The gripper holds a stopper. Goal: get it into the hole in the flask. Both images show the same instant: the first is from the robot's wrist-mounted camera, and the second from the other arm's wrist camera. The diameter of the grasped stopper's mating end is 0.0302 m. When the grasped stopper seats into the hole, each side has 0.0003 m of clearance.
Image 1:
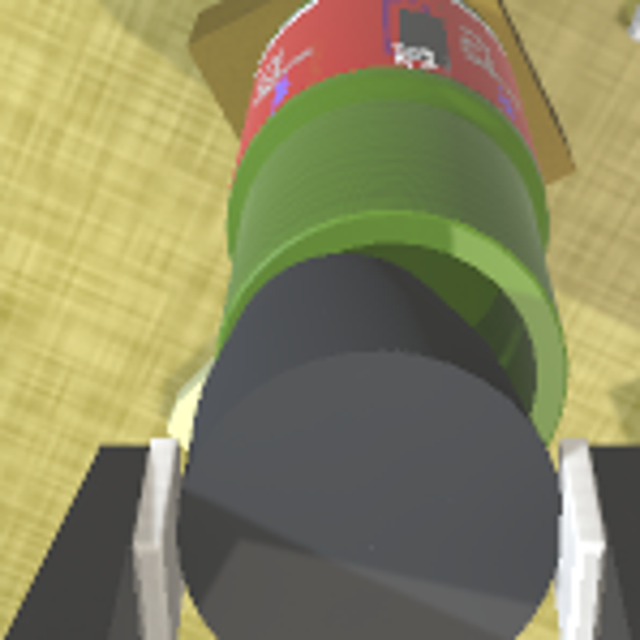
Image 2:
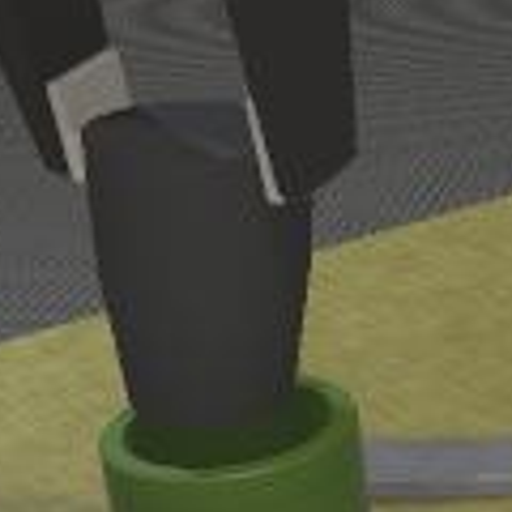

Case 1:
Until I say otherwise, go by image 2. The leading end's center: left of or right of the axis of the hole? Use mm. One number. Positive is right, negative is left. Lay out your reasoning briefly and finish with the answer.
Leading end at (211, 395), hole at (229, 422)
Gap along the axis ≈ 2.3 mm
Pushed straight in, it lands at (214, 409)
Its miss has a component of 12.7 px left
Scale that way ≈ 6.97 px/mm
Offset = 12.7 / 6.97 = 1.8 mm
Answer: -1.8

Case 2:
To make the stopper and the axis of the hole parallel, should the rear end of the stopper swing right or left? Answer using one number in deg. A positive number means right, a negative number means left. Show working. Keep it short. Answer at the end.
Leading end at (211, 395)
30 mm back along its center line: (202, 201)
If it were straight, that would be at (181, 203)
The difference has a component of 20.3 px right
At about 7.2 px/mm, that's 20.3 / 7.2 = 2.8 mm
Its rear end leans asin(2.8 / 30) = 5° that way, so its leading end points left
Answer: -5

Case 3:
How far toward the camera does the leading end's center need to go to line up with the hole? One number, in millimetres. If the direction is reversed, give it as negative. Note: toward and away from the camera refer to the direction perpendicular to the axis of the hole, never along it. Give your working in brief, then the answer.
Image 2: leading end at (211, 395), hole at (229, 422)
Image 1: leading end at (343, 364), hole at (391, 381)
Let g be the gap along the axis, d the offset away from image 2's camera, and s the offset to the right in image 2
s ≈ -1.8 mm
In image 2 it looks 4.3 mm out along the axis: 0.92 g + 0.4 d = 4.3
In image 1 it looks -1.9 mm out along the axis: 0.41 g - 0.71 d - 0.57 s = -1.9
Solving: g = 2.3 mm, d = 5.5 mm
Answer: +5.5
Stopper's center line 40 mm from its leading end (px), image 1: (371, 530)
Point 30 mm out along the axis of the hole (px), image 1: (394, 518)
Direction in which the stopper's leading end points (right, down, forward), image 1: [-0.07, -0.40, 0.91]
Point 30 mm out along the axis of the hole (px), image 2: (199, 228)
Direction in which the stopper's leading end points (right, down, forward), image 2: [-0.04, 0.93, 0.36]
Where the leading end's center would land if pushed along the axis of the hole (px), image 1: (344, 355)
